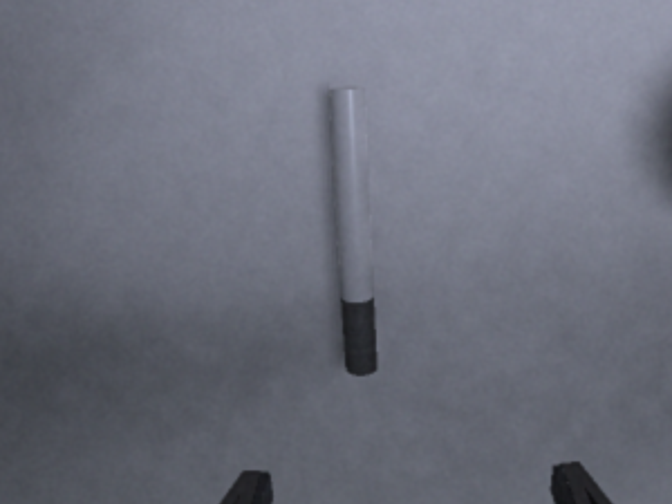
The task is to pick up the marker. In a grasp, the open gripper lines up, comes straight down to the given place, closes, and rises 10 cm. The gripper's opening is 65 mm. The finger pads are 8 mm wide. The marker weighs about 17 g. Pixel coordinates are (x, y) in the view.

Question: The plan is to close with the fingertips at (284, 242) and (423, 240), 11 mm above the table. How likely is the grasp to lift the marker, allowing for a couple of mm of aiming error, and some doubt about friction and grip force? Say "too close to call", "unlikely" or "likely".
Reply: too close to call
